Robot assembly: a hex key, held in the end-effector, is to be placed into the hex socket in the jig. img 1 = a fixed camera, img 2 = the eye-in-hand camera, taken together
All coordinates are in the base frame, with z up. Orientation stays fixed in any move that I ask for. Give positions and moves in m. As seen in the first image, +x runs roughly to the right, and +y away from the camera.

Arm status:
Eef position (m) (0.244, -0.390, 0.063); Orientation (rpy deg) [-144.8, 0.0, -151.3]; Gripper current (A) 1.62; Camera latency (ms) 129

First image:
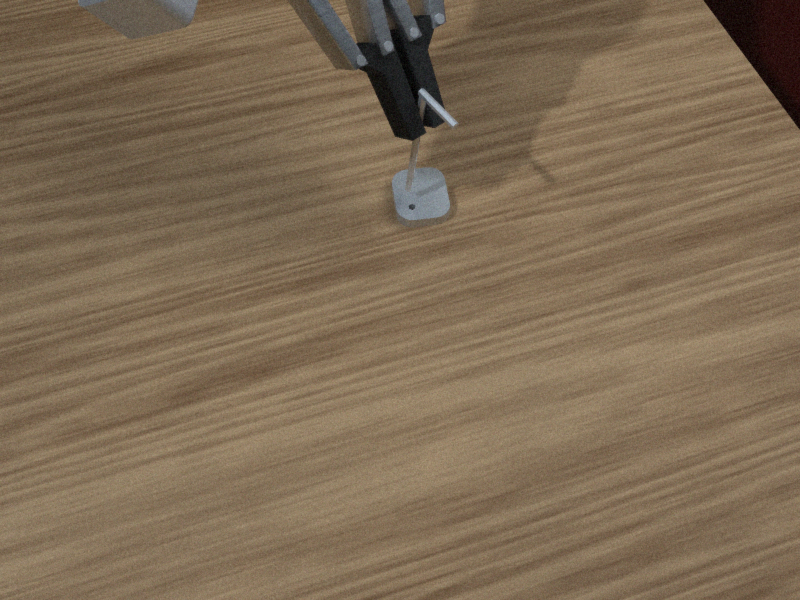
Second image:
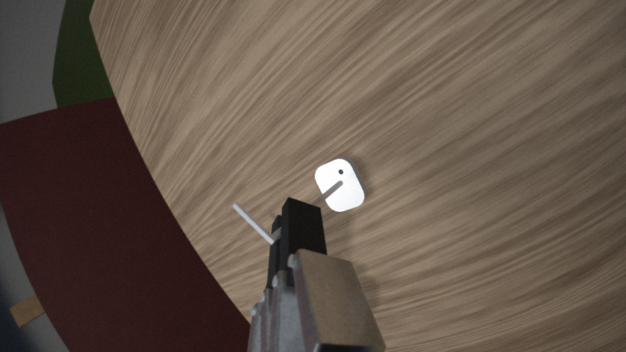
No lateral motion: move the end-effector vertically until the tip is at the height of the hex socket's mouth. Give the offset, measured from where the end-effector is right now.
(0.000, 0.000, -0.008)
